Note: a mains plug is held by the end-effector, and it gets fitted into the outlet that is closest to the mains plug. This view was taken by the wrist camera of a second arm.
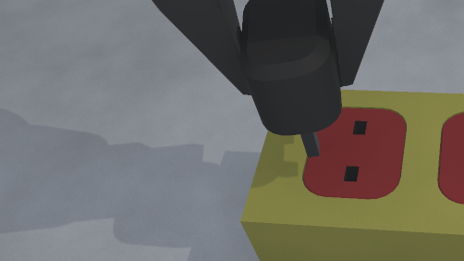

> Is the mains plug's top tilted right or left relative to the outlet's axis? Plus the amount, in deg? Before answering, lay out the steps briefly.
Lower end at (312, 127)
30 mm back along its center line: (292, 55)
If it were straight, that would be at (295, 55)
The difference has a component of 3.7 px left
At about 3.34 px/mm, that's 3.7 / 3.34 = 1.1 mm
Its top leans asin(1.1 / 30) = 2° that way, so its lower end points right
Answer: 2 degrees left
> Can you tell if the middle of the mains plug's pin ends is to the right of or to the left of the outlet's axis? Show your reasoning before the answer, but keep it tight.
Lower end at (312, 127), outlet at (355, 150)
Gap along the axis ≈ 11.0 mm
Pushed straight in, it lands at (318, 148)
Its miss has a component of 36.8 px left
Scale that way ≈ 2.76 px/mm
Offset = 36.8 / 2.76 = 13.3 mm
Answer: left
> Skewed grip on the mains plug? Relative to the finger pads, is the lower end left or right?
right
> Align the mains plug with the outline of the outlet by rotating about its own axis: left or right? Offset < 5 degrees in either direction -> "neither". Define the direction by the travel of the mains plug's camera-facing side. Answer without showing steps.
left
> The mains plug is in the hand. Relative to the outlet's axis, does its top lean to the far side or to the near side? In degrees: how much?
1 degree to the far side
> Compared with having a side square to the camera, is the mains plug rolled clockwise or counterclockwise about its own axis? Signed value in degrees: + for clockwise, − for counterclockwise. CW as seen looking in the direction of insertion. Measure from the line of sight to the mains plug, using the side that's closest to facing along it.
10
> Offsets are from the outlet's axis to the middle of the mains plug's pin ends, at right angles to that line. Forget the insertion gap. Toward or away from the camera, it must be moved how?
Toward the camera
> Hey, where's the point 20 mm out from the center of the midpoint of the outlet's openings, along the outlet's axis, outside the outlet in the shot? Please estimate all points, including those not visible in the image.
(349, 108)
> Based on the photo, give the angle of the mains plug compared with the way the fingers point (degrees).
3
